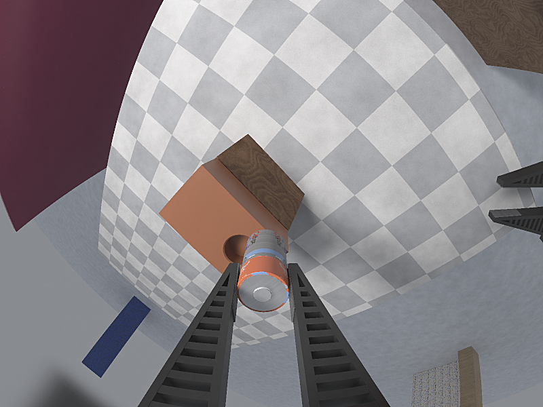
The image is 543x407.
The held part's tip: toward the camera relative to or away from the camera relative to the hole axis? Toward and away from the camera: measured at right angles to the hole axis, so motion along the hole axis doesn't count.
Toward
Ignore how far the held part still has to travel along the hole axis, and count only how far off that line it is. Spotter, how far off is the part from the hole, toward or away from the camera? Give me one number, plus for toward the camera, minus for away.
+23.2 mm
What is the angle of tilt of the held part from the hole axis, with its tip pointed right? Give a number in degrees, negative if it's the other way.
-2
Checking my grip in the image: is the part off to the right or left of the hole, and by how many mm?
Right, 17.0 mm
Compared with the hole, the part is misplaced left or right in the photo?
Right
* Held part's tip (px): [266, 246]
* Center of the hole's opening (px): [240, 251]
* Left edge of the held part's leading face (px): [247, 242]
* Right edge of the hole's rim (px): [257, 255]
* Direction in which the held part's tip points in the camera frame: [0.02, -0.31, 0.95]
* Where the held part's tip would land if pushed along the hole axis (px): [268, 230]
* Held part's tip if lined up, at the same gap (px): [235, 268]
